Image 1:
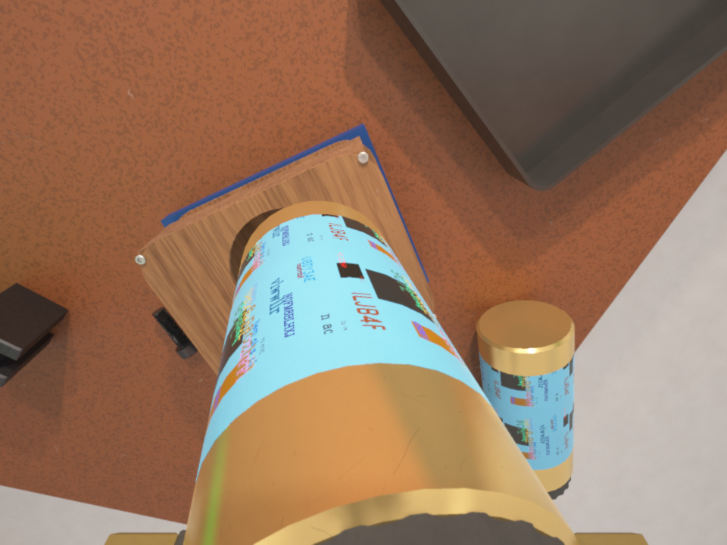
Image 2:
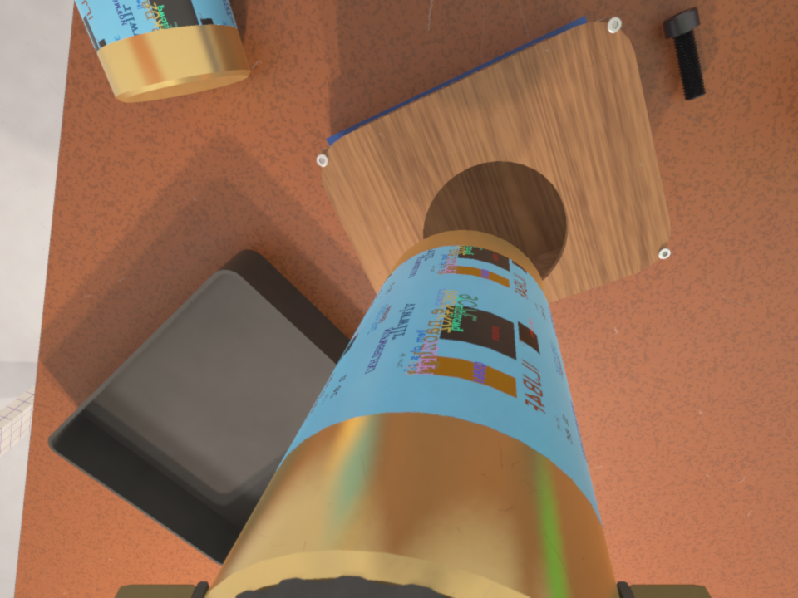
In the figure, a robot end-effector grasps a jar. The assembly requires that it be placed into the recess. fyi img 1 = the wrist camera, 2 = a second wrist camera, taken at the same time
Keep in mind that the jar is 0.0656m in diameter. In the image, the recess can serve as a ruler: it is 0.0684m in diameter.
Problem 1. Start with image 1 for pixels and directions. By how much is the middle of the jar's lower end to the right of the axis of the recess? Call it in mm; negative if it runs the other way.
+13
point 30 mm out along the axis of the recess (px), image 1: [286, 292]
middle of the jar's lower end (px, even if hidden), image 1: [317, 272]

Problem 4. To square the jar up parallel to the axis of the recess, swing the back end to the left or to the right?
left
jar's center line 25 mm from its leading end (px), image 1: [322, 298]
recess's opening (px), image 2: [494, 235]
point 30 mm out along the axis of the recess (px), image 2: [503, 256]
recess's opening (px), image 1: [292, 267]
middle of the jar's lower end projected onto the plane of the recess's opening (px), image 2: [457, 268]

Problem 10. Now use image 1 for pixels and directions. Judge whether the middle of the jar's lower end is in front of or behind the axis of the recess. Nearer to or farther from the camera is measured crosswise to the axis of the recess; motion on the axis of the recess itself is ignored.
in front
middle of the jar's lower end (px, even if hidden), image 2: [462, 306]
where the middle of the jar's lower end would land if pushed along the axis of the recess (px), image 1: [321, 237]
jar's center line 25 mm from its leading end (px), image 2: [458, 336]
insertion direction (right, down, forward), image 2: [0.06, -0.42, 0.90]
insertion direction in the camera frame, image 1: [-0.06, -0.43, 0.90]

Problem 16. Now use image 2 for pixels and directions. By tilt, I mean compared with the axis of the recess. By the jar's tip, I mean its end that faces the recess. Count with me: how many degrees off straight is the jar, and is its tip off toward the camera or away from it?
2 degrees, away from the camera.

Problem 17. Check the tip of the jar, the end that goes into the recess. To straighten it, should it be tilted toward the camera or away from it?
Toward the camera
